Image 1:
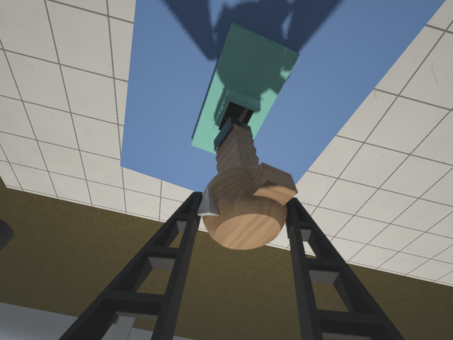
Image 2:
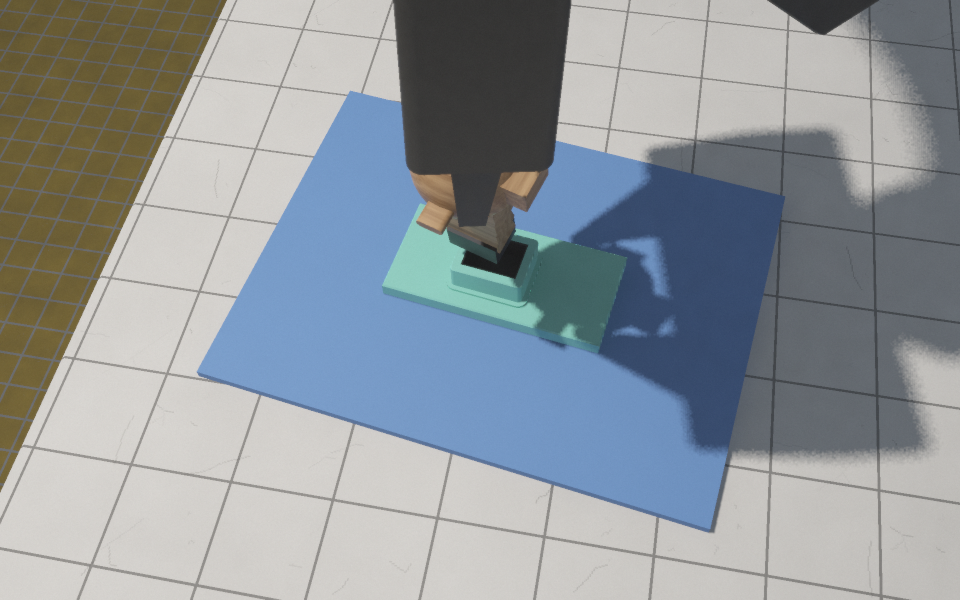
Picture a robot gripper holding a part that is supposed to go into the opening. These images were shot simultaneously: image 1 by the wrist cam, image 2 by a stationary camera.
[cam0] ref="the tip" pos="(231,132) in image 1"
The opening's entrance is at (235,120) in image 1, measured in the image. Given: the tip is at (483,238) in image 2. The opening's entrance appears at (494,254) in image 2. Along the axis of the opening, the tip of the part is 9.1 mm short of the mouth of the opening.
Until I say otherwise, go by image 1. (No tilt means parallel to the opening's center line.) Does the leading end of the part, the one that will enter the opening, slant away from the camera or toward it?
toward
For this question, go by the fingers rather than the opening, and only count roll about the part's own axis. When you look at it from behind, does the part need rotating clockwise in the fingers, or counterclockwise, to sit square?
counterclockwise
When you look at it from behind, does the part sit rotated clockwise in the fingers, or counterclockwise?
clockwise
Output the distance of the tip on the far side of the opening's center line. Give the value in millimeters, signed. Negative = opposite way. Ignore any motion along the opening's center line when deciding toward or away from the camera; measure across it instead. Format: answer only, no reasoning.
5
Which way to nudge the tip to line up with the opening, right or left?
right
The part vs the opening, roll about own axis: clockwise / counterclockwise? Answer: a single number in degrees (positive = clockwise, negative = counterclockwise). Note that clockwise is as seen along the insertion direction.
10.0
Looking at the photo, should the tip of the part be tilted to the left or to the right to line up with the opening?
To the right.
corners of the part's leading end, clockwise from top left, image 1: (229,116), (249,125), (233,147), (214,139)
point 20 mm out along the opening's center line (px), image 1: (233,135)
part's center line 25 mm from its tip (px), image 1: (235,155)
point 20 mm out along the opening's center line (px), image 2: (494,226)
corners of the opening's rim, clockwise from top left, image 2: (475,231), (526,245), (514,277), (462,263)
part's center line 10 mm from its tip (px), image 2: (481,227)
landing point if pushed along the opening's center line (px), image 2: (483,250)
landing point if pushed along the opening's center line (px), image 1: (232,126)
